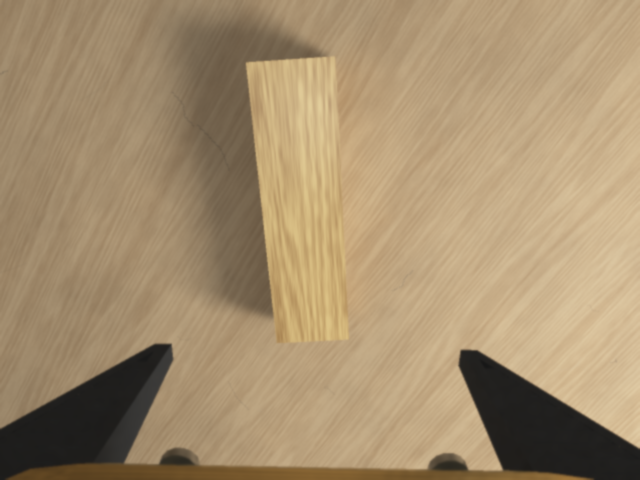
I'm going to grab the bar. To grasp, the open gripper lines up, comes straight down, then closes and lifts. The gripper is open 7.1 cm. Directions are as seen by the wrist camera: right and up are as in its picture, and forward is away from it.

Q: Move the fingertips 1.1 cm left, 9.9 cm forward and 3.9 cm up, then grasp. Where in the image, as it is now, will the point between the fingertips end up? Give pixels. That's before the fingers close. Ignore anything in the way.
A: (294, 218)

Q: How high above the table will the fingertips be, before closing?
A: 3.2 cm

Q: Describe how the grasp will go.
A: The fingers miss it, and close on air.

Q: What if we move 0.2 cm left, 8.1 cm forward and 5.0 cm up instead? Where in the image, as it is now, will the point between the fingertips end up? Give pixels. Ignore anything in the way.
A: (313, 189)
